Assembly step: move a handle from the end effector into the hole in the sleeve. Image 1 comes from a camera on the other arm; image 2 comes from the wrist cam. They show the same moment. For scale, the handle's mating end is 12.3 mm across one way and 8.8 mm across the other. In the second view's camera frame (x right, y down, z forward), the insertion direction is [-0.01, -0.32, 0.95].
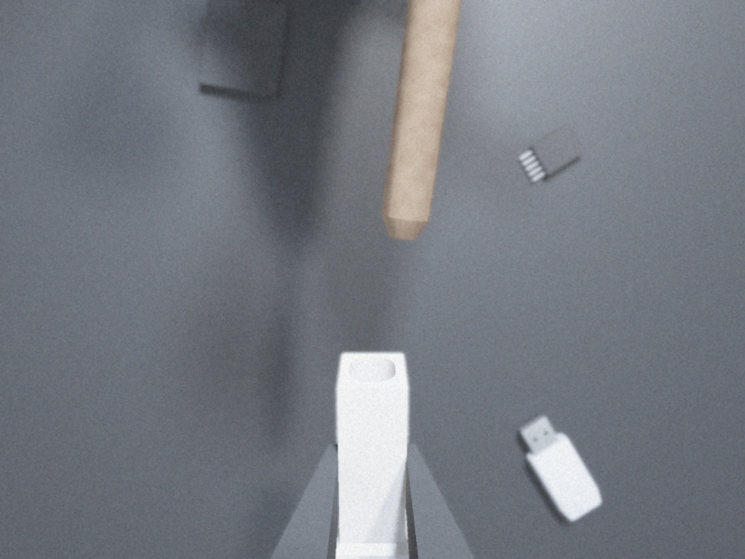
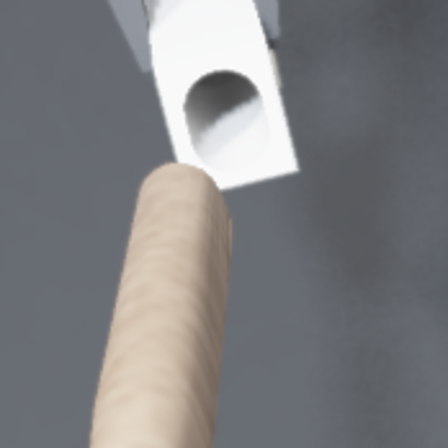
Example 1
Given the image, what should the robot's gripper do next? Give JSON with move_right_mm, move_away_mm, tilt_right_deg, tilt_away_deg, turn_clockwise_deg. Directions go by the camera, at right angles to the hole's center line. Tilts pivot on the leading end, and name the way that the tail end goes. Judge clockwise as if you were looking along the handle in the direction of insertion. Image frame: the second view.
{"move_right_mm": 5.9, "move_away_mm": 1.7, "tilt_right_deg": 7, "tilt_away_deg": -2, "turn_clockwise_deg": 6}
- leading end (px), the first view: (402, 236)
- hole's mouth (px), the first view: (372, 368)
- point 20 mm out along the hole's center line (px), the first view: (372, 277)
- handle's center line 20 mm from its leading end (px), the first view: (416, 131)
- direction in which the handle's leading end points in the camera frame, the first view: [-0.12, 0.97, 0.22]
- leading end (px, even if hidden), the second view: (188, 200)
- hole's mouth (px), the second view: (226, 120)
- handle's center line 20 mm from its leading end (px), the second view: (175, 283)
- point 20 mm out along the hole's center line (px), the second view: (239, 177)
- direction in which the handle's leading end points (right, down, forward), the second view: [0.10, -0.37, 0.92]
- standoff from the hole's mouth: 28.8 mm
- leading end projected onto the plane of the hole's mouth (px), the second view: (176, 116)
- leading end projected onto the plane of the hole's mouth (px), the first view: (400, 373)
